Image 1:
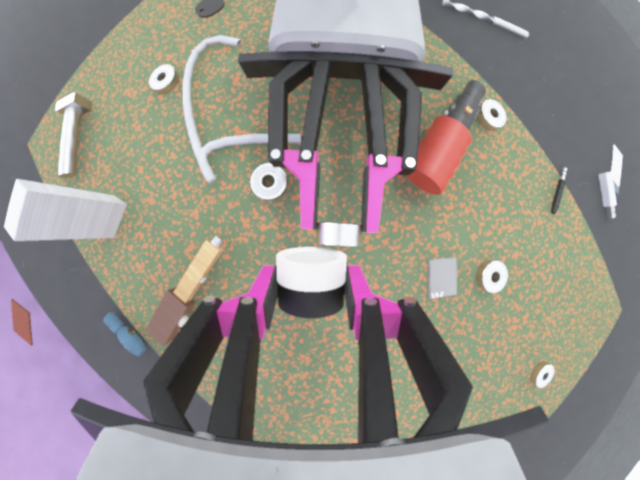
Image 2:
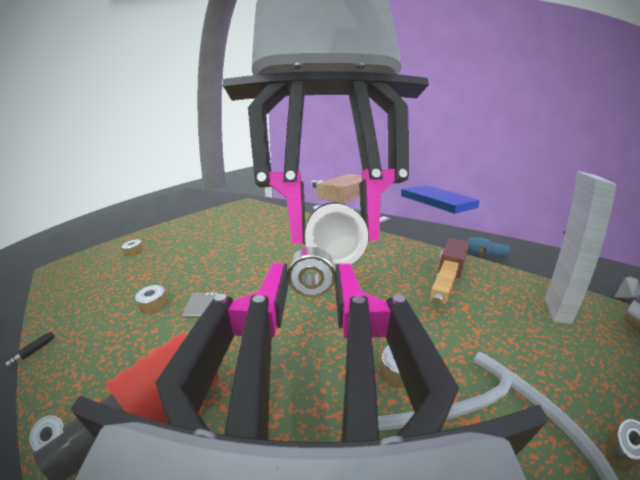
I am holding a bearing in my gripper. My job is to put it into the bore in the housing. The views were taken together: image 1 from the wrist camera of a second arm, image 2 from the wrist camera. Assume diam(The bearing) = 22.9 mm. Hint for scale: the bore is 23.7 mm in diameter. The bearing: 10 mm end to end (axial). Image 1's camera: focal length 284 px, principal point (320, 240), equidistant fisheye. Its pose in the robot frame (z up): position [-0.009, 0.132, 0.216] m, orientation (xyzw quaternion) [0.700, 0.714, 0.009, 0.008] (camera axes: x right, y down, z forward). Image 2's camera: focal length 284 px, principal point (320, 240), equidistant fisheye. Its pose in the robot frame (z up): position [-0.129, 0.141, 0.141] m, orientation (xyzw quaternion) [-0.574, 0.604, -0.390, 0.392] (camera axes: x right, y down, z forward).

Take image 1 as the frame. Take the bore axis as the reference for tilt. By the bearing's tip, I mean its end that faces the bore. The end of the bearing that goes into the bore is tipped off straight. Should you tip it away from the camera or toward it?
away
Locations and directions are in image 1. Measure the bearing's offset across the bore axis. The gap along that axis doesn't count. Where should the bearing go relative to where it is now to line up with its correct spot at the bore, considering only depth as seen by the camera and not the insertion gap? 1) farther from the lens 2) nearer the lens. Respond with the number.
2
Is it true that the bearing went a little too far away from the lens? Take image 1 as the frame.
Yes
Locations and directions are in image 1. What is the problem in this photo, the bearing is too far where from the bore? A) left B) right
B
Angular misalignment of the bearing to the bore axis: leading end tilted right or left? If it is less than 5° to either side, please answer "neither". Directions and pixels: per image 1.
neither
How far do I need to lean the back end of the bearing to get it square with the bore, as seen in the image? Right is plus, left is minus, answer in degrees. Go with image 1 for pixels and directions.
-2°
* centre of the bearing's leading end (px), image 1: (338, 244)
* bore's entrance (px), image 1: (311, 255)
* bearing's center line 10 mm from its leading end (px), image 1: (339, 224)
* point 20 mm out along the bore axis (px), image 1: (312, 211)
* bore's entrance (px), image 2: (336, 237)
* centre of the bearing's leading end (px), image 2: (311, 267)
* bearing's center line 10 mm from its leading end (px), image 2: (311, 277)
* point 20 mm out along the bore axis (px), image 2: (340, 246)
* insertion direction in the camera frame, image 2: [-0.03, -0.21, 0.98]
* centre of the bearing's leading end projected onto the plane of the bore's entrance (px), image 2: (311, 266)
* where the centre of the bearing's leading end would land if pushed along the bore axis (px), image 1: (338, 248)
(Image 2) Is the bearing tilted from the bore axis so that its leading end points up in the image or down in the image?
up
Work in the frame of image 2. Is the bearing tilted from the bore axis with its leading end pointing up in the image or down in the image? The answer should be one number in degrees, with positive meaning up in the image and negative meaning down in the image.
10
